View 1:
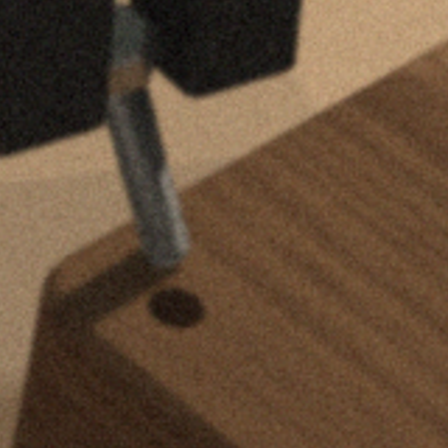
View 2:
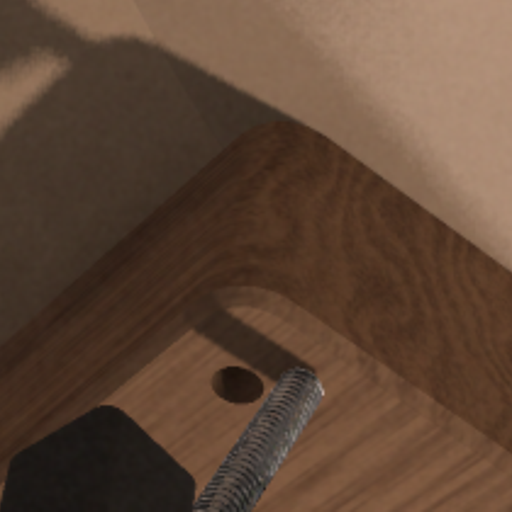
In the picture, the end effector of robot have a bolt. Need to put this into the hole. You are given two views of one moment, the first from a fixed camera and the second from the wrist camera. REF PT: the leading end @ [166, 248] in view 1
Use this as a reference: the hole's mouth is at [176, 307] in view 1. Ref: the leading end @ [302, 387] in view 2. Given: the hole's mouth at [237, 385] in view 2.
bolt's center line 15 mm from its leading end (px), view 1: [135, 134]
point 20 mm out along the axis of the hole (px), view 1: [216, 121]
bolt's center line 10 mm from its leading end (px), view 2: [261, 449]
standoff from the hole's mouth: 0.8 mm
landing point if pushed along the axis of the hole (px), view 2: [303, 380]
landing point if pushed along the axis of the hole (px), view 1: [164, 255]
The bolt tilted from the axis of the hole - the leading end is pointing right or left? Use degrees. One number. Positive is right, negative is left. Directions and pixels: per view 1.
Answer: 16
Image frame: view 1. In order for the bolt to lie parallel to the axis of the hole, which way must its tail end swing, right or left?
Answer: right
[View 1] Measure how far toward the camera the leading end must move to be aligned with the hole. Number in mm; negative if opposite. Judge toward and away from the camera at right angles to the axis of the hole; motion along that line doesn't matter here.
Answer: 5.7
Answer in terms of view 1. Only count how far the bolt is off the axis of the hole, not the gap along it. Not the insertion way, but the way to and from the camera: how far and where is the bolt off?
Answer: 5.7 mm too far from the camera
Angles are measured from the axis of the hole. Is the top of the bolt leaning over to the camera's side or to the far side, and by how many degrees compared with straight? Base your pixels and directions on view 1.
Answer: To the camera's side, 13 degrees.
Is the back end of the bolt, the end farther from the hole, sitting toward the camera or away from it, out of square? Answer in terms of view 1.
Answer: Toward the camera
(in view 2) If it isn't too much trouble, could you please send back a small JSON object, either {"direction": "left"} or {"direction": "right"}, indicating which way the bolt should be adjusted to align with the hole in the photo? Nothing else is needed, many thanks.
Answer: {"direction": "left"}
